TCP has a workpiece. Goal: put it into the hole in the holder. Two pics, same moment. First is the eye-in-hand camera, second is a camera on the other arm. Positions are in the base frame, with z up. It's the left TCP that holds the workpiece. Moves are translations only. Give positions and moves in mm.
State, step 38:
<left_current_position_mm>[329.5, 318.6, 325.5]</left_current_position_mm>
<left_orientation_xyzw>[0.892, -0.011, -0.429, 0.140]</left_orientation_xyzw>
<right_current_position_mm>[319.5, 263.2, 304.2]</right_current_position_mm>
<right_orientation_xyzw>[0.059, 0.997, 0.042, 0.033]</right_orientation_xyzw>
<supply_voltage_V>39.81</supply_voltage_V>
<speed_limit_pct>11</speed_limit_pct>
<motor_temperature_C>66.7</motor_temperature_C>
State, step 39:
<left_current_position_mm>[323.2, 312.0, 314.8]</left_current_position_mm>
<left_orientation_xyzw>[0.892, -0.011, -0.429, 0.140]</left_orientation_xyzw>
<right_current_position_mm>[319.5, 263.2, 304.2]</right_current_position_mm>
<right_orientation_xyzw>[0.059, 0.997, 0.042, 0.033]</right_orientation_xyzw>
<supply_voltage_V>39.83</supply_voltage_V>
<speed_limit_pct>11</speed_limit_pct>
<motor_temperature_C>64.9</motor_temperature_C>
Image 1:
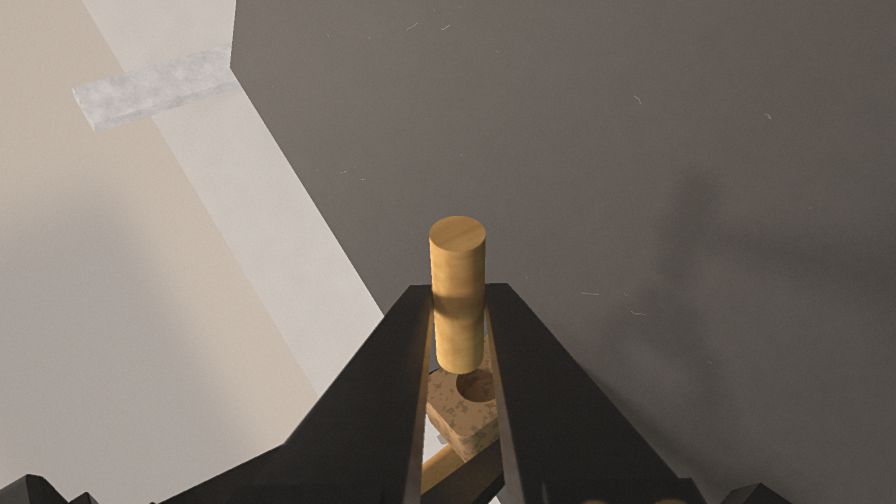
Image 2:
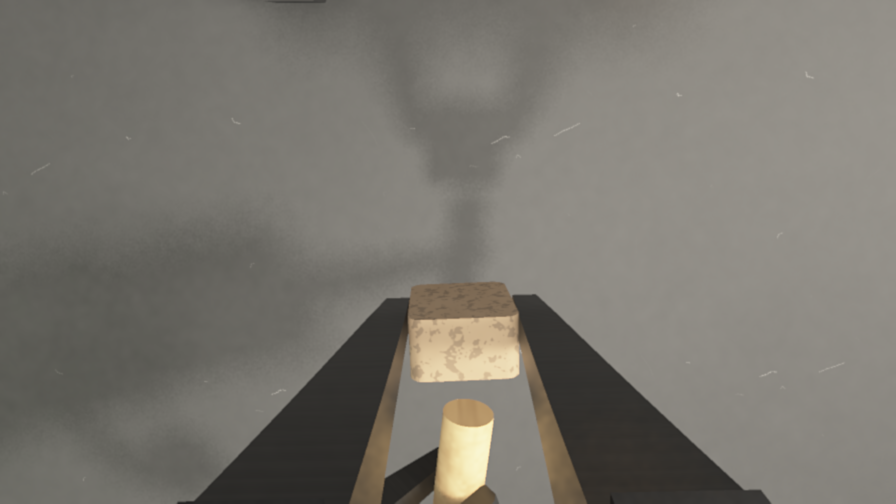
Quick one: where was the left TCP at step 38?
[329.5, 318.6, 325.5]
